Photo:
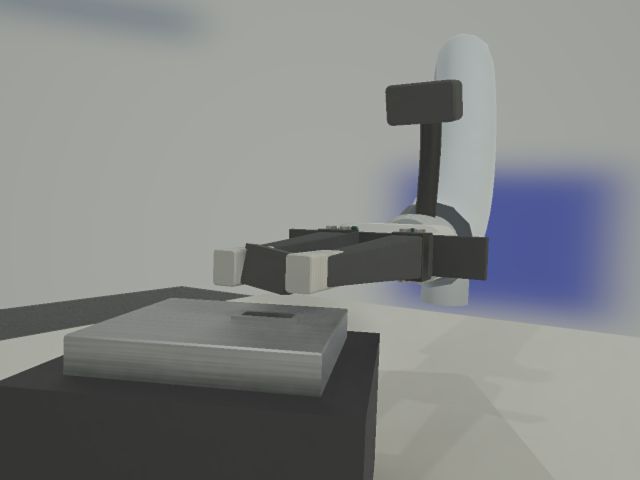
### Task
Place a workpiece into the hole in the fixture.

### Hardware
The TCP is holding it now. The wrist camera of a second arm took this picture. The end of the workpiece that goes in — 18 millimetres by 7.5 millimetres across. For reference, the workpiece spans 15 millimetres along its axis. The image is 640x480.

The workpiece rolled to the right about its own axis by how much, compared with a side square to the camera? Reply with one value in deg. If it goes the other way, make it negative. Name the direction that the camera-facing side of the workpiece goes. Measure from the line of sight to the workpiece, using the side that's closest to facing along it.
-30.3
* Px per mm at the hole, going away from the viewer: 0.5
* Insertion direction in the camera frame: [-0.04, 1.00, 0.04]
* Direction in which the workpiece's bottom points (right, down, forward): [-0.21, 0.98, 0.03]

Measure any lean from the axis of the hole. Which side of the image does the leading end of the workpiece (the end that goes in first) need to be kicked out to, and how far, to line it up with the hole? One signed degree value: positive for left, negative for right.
-9.9°

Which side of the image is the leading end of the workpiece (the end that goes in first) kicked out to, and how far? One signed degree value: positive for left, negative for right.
9.9°
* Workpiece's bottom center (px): [266, 289]
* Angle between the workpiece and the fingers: 84.4°

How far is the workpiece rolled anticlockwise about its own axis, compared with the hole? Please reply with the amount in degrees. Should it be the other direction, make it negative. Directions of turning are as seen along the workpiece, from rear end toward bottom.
-17.9
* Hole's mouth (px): [268, 314]
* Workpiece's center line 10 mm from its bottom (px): [271, 261]

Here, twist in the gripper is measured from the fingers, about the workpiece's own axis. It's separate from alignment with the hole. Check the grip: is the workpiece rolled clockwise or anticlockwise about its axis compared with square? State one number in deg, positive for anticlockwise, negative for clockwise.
+0.4
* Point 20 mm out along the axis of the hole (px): [270, 258]
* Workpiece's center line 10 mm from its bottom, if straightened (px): [266, 261]
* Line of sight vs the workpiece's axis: 82.1°
